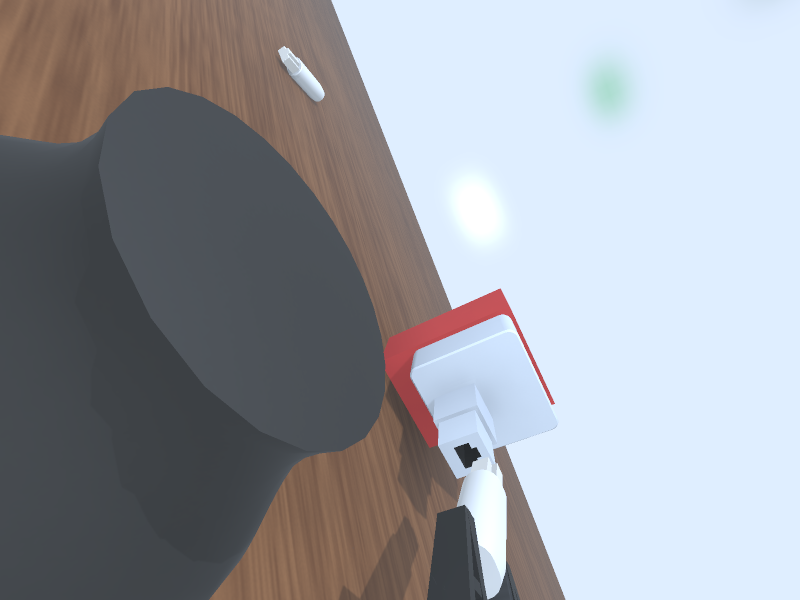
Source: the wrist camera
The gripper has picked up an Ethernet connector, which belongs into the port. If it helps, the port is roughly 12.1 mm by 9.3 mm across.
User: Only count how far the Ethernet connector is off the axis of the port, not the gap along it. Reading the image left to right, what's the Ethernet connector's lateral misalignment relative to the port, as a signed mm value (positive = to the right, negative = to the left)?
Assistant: +7.4 mm
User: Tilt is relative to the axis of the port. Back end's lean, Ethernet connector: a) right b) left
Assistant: b
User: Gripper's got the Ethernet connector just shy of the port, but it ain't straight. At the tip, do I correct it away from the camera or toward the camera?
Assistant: Toward
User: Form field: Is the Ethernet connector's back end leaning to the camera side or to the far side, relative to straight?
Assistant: The back end leans 19° to the camera side.
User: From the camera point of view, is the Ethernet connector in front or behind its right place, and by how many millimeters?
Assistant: In front, 4.2 mm
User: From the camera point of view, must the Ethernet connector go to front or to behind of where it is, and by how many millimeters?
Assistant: To behind, 4.2 mm
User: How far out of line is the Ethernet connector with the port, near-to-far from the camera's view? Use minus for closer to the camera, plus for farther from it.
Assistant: -4.2 mm
